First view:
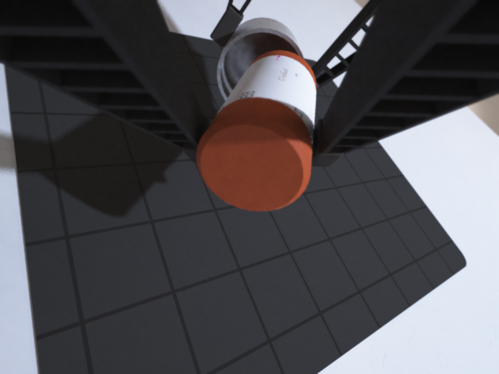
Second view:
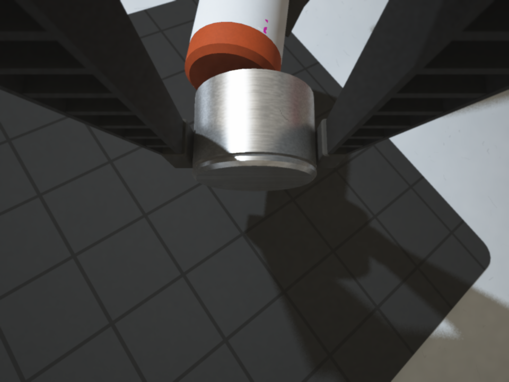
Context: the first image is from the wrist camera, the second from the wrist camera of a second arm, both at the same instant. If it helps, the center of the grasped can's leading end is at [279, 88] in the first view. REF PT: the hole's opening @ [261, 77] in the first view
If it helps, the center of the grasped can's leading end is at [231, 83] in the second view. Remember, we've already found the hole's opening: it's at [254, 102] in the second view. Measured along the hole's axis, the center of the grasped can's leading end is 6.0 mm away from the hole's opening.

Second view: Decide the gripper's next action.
Swing the grasped can's rear end 7° to the left and 6° toward the viewer, pivoting on its leading end. Move the grasped can 0.87 cm to the right and 0.27 cm away from the viewer. Then guide it straight in.
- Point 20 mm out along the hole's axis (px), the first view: [261, 92]
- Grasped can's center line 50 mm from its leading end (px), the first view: [262, 138]
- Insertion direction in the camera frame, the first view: [0.03, -0.62, 0.79]
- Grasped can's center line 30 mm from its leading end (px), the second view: [242, 20]
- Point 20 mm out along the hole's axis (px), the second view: [254, 54]
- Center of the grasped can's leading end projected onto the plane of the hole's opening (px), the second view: [231, 98]
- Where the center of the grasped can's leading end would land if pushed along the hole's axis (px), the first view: [278, 83]

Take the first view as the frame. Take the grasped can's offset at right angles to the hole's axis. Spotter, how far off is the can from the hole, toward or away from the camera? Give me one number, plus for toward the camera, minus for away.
-3.9 mm

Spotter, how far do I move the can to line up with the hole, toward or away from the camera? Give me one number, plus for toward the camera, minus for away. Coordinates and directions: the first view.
+3.9 mm
